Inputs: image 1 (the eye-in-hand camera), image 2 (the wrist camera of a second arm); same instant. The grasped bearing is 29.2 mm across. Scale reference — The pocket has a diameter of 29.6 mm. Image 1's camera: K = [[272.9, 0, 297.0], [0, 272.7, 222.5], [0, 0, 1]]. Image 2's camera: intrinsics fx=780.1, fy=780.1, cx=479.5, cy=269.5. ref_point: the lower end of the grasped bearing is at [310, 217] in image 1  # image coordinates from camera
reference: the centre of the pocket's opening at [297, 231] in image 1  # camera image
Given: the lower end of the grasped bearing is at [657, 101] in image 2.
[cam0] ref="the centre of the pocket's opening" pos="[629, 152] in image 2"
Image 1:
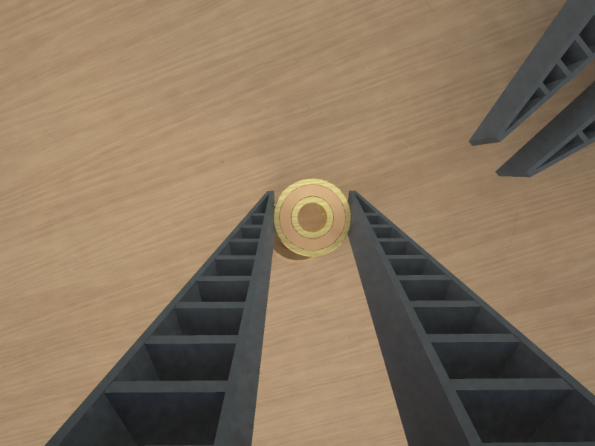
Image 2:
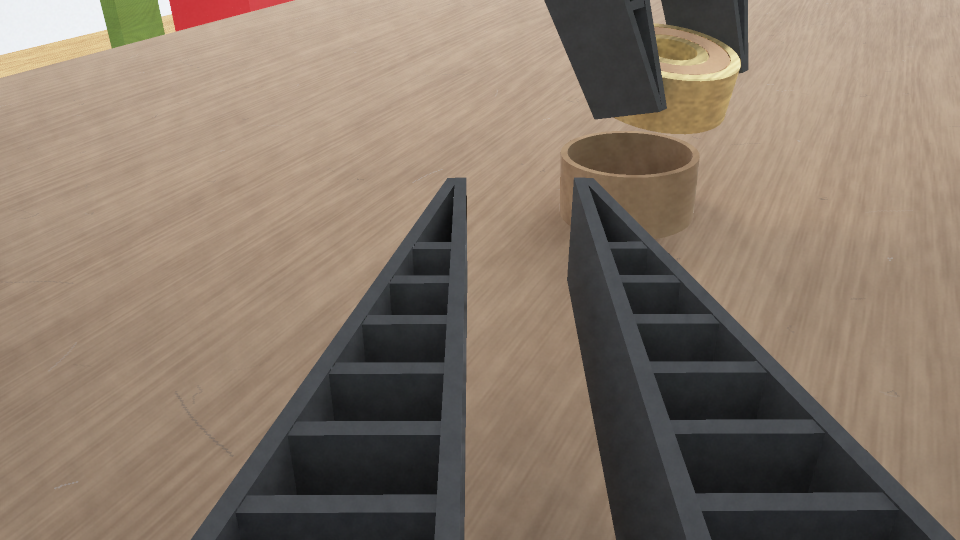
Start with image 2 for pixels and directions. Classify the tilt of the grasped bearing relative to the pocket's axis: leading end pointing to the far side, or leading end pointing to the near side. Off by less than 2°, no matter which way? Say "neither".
Far side
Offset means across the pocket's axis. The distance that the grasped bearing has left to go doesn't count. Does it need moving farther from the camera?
Yes.
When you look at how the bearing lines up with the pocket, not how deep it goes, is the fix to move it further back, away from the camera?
Yes
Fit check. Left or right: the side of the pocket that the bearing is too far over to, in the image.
Right
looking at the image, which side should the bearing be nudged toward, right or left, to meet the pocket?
left
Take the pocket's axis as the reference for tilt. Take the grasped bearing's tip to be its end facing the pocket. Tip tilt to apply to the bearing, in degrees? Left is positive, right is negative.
-9°
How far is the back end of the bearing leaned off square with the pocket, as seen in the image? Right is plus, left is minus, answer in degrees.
9°
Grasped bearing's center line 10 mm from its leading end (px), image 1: [312, 217]
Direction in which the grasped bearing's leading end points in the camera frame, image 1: [-0.01, -0.02, 1.00]
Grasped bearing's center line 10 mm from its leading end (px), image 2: [668, 57]
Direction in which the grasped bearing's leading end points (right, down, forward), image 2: [-0.09, 0.78, 0.62]
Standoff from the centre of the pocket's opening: 15.7 mm
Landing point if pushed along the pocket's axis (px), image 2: [652, 169]
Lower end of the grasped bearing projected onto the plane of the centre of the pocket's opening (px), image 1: [310, 210]
